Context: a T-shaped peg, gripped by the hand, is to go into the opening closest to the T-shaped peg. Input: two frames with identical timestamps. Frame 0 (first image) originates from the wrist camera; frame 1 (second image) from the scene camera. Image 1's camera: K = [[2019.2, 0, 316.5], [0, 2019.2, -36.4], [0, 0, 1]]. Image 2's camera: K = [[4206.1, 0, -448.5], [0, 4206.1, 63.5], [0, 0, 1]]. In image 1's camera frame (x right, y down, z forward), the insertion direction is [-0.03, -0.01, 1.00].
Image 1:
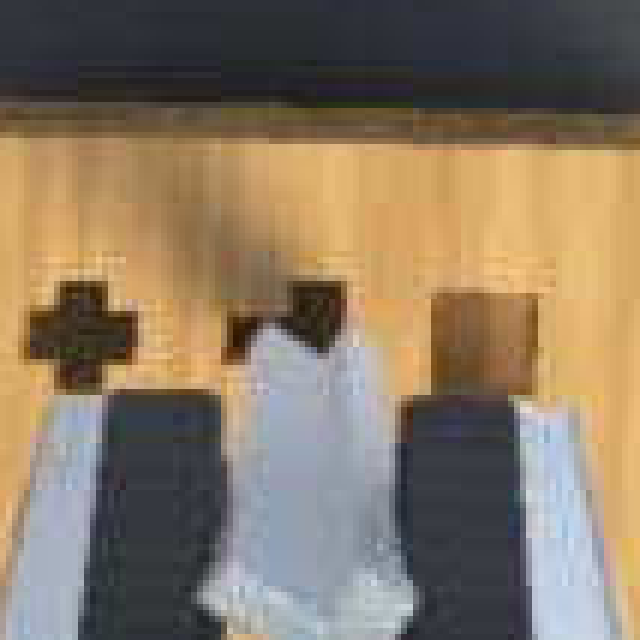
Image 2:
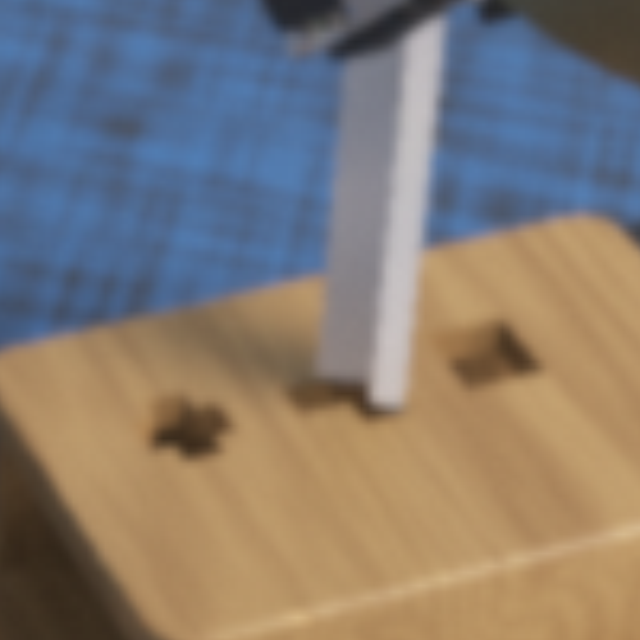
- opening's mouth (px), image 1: (282, 340)
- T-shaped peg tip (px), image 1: (303, 362)
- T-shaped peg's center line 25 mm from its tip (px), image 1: (300, 417)
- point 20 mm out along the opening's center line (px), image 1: (284, 387)
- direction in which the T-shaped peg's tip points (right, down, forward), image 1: [0.00, 0.01, 1.00]
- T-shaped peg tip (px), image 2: (360, 376)
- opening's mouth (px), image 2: (336, 389)
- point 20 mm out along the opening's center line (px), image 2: (356, 256)
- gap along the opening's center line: 3 mm
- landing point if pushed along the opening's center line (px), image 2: (358, 393)
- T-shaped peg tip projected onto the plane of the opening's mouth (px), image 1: (302, 356)
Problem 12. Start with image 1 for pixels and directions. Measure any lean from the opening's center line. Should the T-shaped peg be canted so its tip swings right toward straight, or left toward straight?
Left
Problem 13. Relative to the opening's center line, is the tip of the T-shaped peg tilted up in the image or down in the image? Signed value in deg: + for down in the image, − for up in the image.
+1.6
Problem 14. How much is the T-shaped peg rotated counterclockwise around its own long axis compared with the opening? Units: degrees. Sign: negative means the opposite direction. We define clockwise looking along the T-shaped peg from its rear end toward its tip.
-31.3
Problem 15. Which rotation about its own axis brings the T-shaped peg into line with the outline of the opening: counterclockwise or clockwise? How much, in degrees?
31.3 degrees counterclockwise
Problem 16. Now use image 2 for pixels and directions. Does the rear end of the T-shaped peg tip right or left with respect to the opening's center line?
left
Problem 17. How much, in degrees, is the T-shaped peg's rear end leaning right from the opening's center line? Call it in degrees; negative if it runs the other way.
-2.3
